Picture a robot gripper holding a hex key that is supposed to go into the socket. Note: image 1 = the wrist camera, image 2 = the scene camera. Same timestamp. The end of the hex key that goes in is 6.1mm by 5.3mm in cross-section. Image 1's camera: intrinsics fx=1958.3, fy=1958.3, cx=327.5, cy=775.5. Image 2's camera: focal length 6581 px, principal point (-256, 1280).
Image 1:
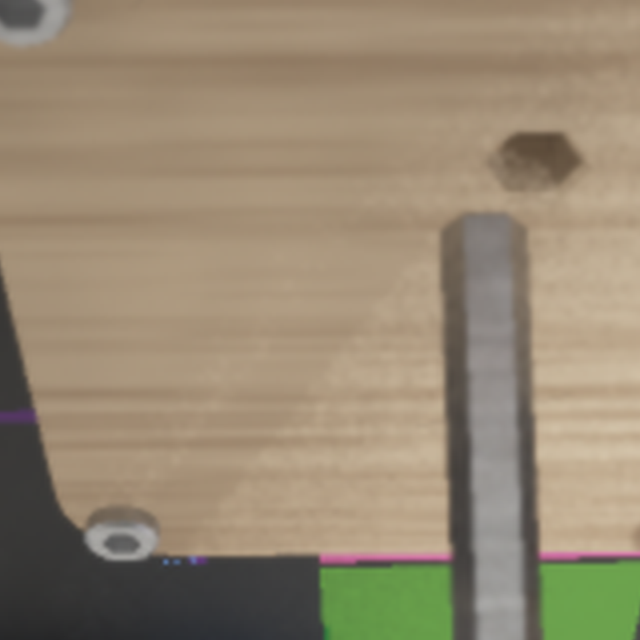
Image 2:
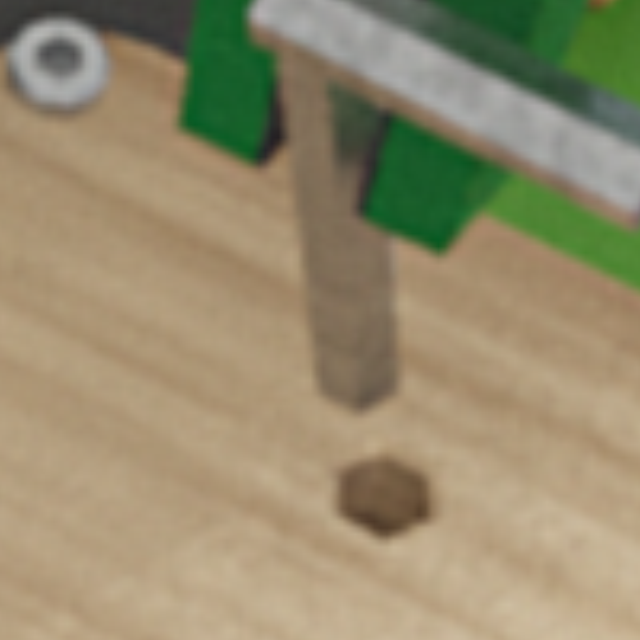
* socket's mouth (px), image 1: (533, 168)
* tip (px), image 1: (483, 224)
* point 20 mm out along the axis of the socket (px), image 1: (548, 402)
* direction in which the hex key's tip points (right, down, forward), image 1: [-0.02, -0.99, 0.11]
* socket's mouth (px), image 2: (383, 490)
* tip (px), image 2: (359, 372)
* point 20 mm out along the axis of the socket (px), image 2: (420, 304)
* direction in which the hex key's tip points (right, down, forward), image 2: [0.12, 0.20, 0.97]
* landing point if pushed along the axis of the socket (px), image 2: (346, 436)
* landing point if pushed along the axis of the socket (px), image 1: (479, 145)
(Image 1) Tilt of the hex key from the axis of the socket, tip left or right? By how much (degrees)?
right, 1.1°
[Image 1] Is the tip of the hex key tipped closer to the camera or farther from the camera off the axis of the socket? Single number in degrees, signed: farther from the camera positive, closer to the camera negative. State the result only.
-18.2
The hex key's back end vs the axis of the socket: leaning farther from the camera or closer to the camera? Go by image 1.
farther
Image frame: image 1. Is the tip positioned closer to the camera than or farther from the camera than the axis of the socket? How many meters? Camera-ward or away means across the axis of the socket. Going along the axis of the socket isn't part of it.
closer, 0.0028 m
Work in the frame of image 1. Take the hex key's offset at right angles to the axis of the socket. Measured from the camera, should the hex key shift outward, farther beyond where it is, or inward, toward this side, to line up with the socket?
Outward
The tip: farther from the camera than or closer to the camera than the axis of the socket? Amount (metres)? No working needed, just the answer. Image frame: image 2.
farther, 0.0036 m
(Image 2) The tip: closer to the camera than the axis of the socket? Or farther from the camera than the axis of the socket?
farther
